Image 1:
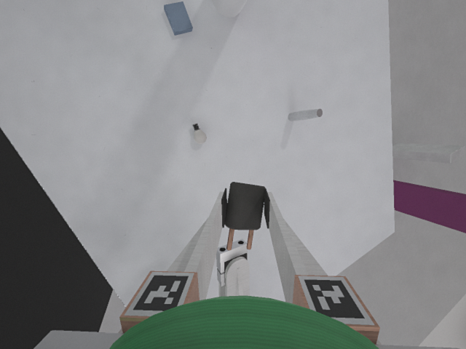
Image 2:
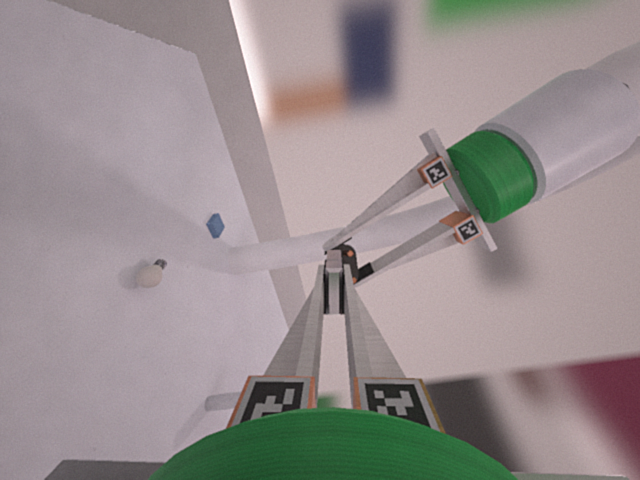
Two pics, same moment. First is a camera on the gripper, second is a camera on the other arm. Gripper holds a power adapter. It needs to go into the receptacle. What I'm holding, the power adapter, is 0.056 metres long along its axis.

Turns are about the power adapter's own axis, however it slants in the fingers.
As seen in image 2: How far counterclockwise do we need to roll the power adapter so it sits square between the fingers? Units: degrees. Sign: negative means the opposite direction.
29
